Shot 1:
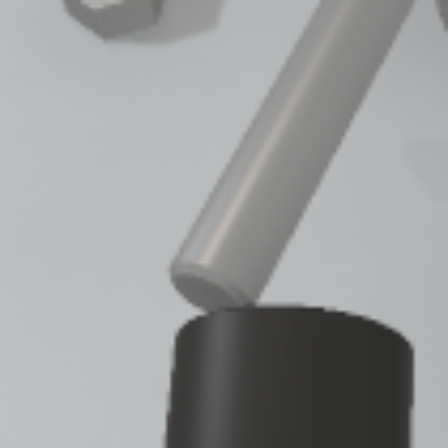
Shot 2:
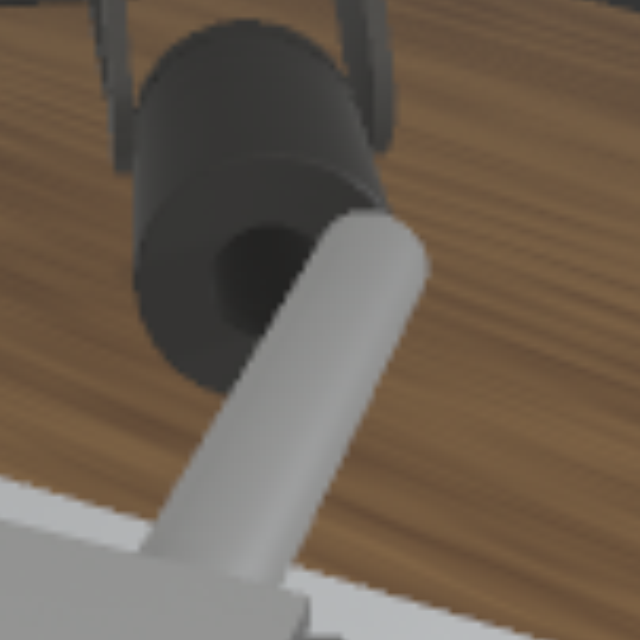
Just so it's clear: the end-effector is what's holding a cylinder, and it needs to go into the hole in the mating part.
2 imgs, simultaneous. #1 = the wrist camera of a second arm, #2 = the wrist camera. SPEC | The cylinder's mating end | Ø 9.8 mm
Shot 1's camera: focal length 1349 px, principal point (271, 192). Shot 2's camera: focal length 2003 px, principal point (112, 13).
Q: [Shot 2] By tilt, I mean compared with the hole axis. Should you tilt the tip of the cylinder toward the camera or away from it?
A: away
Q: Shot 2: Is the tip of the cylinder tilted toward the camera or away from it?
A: toward
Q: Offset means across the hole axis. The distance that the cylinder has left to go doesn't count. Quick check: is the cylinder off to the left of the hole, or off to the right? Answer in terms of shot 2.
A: It's off to the right.
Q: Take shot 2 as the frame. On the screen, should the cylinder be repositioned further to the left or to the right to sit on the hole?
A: It should be repositioned further to the left.
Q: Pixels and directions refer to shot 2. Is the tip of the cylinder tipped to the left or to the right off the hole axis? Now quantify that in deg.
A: right, 22 degrees
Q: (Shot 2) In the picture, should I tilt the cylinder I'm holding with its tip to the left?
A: Yes
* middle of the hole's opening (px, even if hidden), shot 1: (294, 344)
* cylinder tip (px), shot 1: (206, 296)
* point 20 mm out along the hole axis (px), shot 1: (305, 171)
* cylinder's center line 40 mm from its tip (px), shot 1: (359, 17)
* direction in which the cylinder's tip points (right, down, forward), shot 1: [-0.42, 0.78, -0.46]
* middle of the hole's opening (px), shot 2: (270, 281)
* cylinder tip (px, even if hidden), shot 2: (375, 255)
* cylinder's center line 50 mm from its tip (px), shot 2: (190, 605)
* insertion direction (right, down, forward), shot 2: [0.01, -0.28, 0.96]
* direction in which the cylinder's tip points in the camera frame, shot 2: [0.36, -0.37, 0.85]
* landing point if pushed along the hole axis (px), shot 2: (371, 241)
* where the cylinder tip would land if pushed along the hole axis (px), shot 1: (203, 327)
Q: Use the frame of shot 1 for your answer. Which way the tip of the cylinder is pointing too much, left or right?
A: It points too much to the left.
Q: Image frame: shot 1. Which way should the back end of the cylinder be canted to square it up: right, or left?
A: It should be canted left.
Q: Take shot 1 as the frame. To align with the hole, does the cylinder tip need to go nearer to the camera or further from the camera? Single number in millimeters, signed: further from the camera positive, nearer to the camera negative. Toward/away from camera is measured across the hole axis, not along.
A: 3
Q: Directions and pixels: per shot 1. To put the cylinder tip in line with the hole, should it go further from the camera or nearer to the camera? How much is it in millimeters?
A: further, 3 mm
